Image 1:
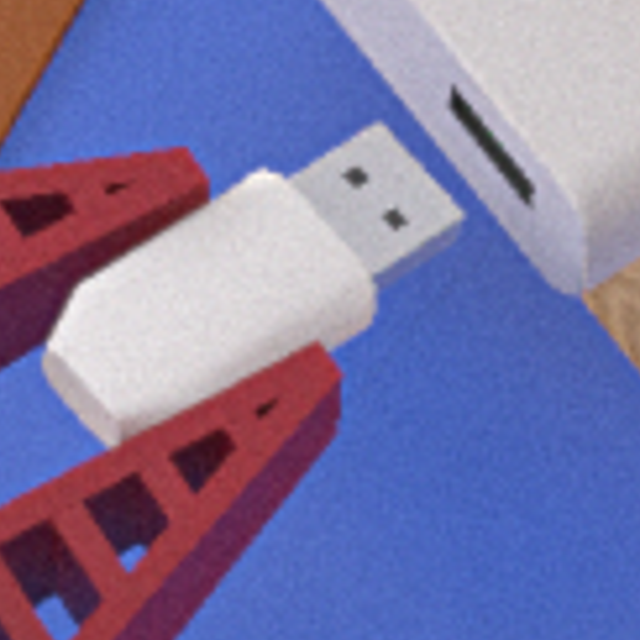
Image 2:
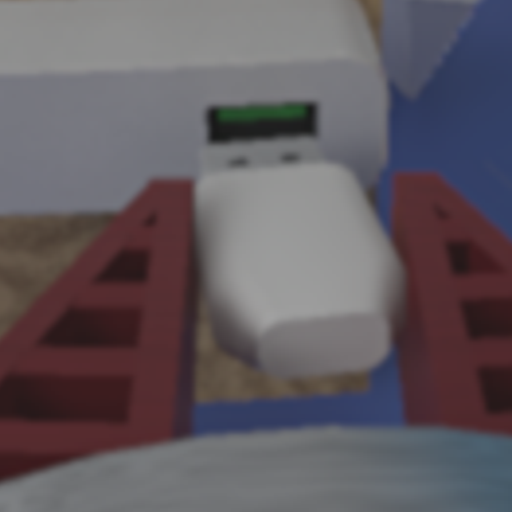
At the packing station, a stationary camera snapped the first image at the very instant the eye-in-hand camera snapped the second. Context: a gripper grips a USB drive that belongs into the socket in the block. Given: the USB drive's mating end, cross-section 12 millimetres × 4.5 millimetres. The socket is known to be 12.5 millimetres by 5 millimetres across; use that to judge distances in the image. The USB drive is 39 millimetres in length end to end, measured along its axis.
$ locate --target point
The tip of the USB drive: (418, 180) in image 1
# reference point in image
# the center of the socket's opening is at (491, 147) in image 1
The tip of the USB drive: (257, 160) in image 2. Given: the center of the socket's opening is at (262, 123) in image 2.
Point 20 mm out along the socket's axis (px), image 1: (309, 263)
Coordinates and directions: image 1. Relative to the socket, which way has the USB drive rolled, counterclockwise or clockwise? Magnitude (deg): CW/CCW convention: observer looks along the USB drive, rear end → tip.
0.0°
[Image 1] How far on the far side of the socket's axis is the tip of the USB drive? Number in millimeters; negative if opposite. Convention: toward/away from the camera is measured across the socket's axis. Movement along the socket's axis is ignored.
0.6
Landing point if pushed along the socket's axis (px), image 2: (252, 125)
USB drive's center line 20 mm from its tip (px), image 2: (286, 241)
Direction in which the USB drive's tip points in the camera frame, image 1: [0.75, -0.53, 0.39]
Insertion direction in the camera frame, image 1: [0.81, -0.54, 0.21]
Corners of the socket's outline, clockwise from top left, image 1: (451, 82), (535, 186), (530, 211), (448, 108)
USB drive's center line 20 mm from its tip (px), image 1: (249, 290)
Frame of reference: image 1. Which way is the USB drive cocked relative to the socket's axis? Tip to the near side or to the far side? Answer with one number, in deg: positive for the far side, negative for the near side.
10.8
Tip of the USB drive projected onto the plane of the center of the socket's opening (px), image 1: (483, 139)
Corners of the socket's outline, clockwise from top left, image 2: (205, 106), (319, 100), (319, 139), (207, 145)
